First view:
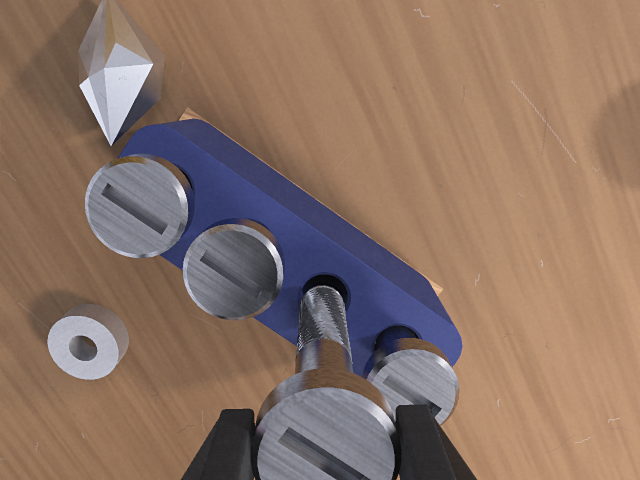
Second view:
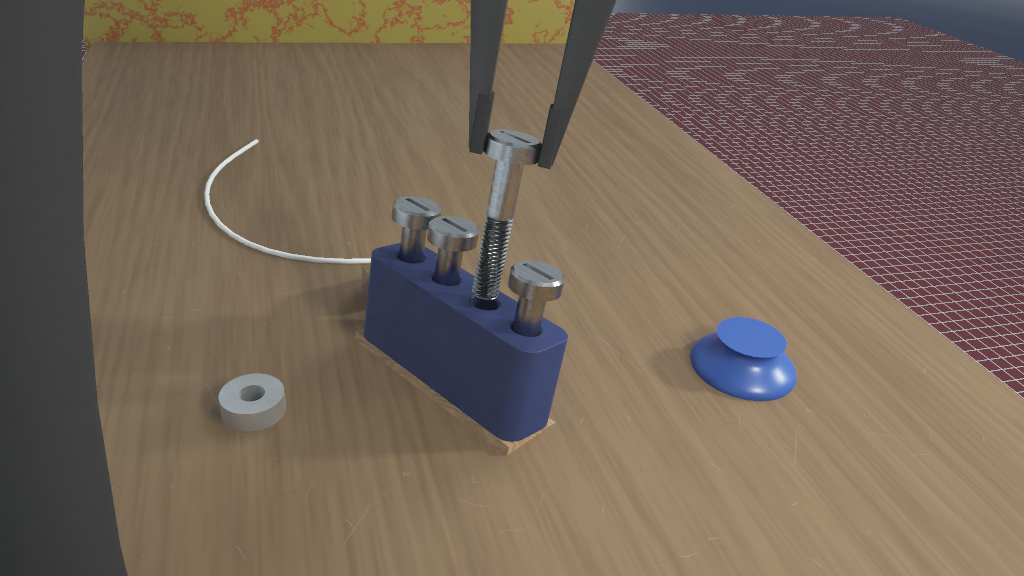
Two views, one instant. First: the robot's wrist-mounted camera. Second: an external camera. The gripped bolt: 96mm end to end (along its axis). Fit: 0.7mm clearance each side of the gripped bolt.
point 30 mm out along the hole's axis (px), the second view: [492, 256]
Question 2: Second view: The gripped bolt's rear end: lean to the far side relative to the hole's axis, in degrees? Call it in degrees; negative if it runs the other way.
1
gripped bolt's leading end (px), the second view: [484, 294]
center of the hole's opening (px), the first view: [324, 297]
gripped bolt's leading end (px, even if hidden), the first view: [322, 305]
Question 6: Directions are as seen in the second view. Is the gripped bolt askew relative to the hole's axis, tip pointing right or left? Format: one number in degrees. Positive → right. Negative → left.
-1
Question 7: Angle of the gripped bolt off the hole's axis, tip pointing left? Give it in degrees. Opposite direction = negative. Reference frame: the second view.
1
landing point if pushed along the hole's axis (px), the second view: [483, 302]
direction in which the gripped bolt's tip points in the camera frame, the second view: [-0.18, 0.89, 0.42]
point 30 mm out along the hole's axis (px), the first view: [324, 329]
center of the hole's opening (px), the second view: [484, 302]
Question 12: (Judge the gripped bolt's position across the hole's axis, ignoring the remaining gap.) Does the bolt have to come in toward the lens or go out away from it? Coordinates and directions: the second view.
out
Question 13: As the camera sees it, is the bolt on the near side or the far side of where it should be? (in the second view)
the near side
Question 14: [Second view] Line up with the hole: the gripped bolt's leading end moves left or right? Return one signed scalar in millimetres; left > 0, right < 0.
-0.8
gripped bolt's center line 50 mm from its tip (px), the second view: [499, 215]
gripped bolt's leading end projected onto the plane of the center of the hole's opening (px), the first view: [322, 300]
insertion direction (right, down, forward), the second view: [-0.17, 0.88, 0.44]
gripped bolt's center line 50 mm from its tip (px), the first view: [323, 364]
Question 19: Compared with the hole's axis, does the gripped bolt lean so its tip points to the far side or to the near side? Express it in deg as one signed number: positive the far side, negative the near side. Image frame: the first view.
1
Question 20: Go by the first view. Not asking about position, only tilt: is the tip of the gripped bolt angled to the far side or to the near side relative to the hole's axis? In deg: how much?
far side, 1 degree
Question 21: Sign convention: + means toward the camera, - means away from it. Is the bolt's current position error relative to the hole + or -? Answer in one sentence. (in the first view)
The error is -.
